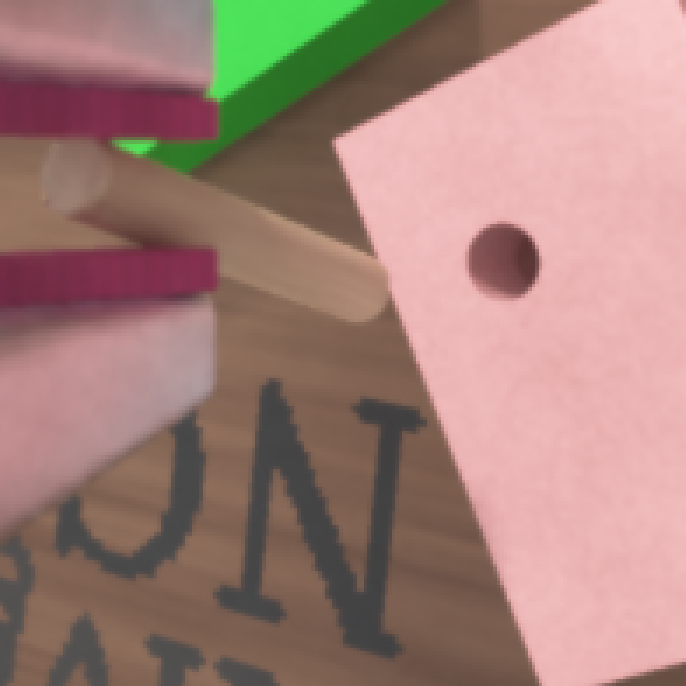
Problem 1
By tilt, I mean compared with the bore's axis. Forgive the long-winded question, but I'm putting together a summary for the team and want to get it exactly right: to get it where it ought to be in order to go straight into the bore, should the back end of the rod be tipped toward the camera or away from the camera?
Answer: Away

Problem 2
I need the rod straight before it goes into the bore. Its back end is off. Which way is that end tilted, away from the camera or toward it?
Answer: Toward the camera.

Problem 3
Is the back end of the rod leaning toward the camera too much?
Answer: Yes

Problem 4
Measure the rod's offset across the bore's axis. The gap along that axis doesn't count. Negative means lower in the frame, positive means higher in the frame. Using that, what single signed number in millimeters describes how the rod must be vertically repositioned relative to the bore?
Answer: +1.1 mm

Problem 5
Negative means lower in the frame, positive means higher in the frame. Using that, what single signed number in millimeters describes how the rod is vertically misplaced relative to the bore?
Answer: -1.1 mm

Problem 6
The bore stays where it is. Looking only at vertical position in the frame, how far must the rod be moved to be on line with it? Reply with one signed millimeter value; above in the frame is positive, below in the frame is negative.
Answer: +1.1 mm

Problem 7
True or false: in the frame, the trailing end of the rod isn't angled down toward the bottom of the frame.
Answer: True

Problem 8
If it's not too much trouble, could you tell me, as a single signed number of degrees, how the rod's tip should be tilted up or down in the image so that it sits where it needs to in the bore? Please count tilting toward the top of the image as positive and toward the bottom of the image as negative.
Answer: +13°

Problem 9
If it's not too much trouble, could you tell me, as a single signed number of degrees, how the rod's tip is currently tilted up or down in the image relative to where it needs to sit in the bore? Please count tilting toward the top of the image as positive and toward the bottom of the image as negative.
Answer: -13°

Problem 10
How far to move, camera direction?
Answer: 4.6 mm toward the camera.

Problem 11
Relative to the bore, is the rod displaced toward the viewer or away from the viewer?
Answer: Away from the viewer
